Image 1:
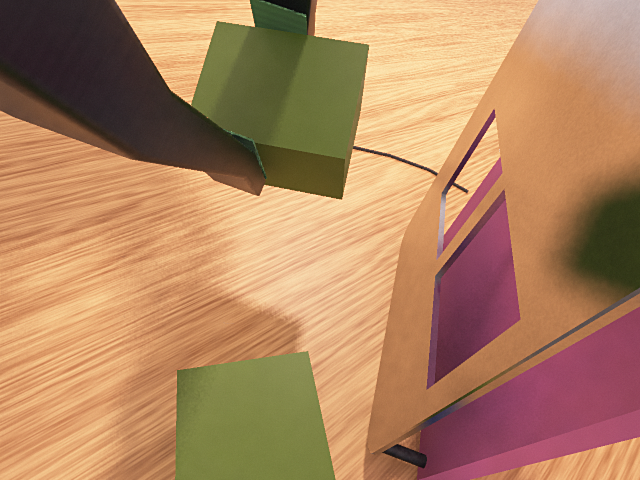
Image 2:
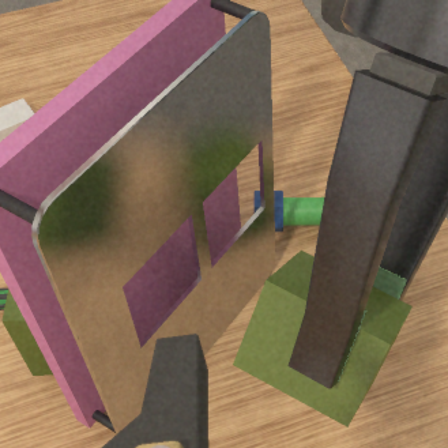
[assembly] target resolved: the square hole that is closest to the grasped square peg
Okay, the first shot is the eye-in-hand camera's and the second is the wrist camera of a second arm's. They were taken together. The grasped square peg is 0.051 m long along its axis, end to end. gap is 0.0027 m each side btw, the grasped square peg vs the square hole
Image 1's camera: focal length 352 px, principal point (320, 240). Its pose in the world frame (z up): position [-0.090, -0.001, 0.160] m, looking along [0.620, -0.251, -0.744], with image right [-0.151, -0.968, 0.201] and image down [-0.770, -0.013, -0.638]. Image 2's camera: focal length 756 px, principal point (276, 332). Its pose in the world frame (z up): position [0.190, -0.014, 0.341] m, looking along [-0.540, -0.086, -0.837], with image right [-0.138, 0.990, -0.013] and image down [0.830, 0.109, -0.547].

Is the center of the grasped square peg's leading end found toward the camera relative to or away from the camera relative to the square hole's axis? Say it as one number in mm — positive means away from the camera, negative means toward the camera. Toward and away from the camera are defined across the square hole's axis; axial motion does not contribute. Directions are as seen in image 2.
-6
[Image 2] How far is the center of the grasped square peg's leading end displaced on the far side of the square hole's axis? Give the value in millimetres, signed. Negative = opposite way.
-6
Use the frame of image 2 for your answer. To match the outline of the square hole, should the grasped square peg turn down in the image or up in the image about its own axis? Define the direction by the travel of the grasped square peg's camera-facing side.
down
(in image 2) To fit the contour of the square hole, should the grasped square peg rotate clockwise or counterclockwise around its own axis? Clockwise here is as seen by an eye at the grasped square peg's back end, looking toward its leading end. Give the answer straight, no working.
counterclockwise
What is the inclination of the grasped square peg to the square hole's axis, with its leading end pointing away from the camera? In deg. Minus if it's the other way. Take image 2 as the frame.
-8.8
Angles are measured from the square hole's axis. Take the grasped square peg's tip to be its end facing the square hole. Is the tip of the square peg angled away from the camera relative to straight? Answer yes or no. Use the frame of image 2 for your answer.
no
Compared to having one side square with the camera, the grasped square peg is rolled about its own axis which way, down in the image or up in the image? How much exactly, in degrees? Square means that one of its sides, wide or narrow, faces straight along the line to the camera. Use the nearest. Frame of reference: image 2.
down, 28.1°
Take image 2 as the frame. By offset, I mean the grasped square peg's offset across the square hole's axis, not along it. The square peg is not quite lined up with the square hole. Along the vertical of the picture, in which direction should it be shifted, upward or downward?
Downward
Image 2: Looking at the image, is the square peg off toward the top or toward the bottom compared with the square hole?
It's off toward the top of the image.
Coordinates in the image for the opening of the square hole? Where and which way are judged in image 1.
(465, 185)
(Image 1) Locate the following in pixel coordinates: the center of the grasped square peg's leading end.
(354, 131)
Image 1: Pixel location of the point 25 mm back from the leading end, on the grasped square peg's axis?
(287, 120)
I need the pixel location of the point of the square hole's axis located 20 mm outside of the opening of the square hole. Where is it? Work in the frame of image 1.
(416, 168)
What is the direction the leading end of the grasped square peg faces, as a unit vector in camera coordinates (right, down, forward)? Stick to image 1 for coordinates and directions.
[0.98, 0.20, -0.08]
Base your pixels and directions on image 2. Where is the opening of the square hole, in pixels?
(165, 283)
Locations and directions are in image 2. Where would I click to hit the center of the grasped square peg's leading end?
(267, 306)
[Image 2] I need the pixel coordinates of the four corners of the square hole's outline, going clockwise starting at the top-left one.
(191, 214), (201, 279), (141, 348), (122, 287)
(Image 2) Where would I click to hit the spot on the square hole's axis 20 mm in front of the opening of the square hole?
(203, 303)
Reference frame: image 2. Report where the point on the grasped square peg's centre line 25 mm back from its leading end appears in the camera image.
(322, 334)
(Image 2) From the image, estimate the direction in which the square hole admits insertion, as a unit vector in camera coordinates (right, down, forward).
[-0.84, -0.45, 0.31]
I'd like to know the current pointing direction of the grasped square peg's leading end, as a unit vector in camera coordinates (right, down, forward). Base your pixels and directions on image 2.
[-0.87, -0.46, 0.16]
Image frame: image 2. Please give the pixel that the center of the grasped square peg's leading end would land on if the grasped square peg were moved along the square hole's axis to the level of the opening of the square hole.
(173, 256)
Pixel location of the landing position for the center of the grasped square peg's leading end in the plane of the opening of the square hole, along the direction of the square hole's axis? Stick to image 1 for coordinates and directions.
(479, 175)
